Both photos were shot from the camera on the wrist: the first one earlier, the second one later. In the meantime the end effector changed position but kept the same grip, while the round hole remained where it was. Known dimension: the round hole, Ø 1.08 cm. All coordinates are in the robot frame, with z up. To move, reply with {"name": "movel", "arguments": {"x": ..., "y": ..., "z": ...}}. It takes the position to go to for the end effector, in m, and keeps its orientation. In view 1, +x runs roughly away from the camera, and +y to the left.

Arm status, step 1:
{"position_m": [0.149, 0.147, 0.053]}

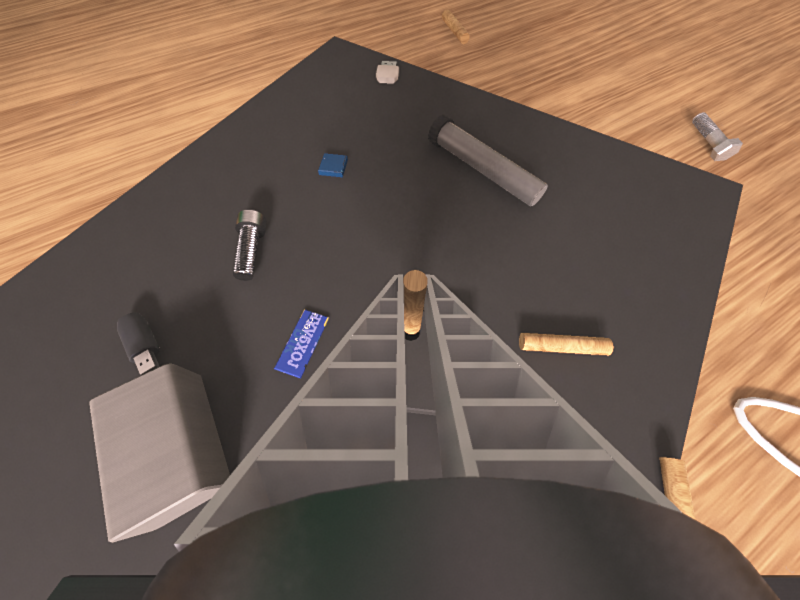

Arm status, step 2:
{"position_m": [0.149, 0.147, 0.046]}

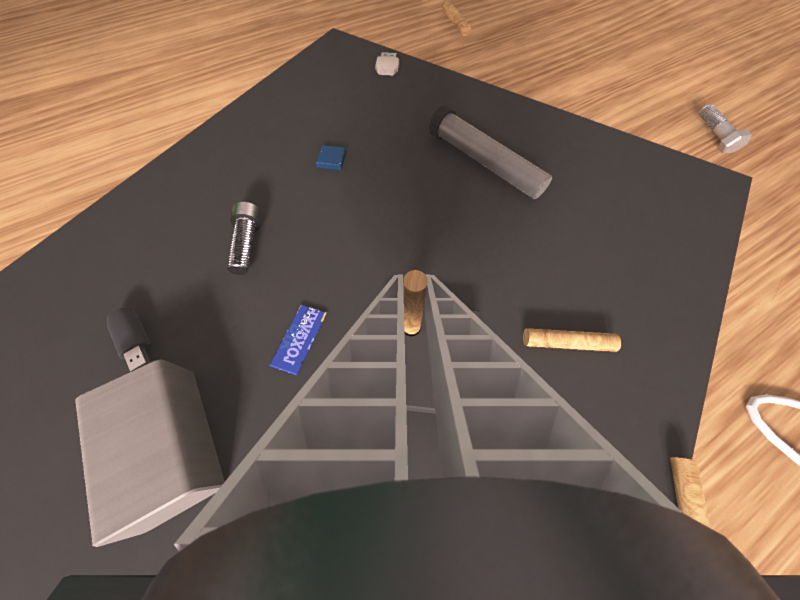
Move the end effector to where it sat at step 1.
{"name": "movel", "arguments": {"x": 0.149, "y": 0.147, "z": 0.053}}
